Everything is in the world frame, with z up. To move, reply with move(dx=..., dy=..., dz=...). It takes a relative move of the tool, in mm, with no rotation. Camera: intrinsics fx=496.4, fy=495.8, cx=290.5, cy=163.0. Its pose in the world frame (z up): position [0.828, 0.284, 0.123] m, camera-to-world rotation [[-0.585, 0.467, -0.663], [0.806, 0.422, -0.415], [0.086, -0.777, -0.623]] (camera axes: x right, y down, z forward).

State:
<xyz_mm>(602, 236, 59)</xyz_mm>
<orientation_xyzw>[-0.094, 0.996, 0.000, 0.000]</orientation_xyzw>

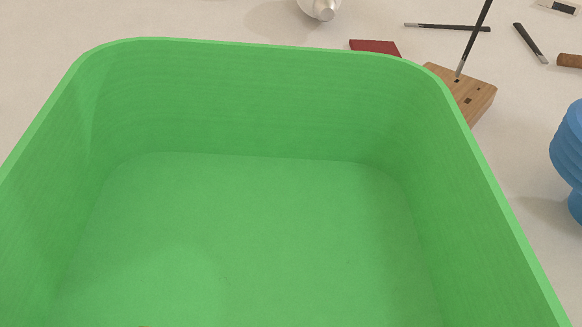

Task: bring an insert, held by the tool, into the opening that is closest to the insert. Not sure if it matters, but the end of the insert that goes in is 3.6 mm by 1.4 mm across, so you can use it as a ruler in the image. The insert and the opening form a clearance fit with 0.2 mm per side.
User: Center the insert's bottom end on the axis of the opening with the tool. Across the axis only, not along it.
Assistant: move(dx=-3, dy=0, dz=0)

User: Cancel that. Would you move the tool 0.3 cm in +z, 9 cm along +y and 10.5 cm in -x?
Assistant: move(dx=-105, dy=90, dz=3)
